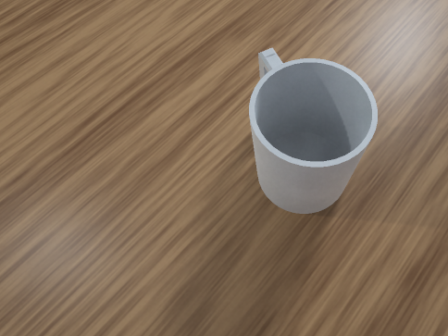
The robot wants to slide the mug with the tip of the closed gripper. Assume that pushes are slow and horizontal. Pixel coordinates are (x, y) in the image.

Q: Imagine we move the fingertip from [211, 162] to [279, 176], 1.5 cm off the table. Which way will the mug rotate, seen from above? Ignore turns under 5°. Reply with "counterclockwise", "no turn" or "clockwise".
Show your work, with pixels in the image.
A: In the image, it goes mostly right.
The center of mass is at [302, 142]. Projected to the push's height, it's at [300, 157].
The push's line passes below the center of mass.
Pushing right, below the center of mass, turns it counterclockwise.
Answer: counterclockwise
